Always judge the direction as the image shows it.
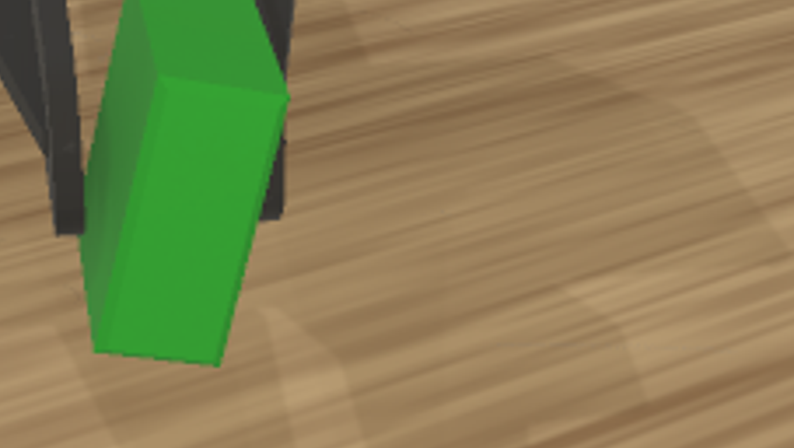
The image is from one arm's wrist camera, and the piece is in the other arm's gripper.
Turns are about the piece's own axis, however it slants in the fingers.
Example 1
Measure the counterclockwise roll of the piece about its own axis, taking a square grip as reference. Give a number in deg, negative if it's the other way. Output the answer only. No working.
-14

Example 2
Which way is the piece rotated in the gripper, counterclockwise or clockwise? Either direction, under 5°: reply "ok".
clockwise
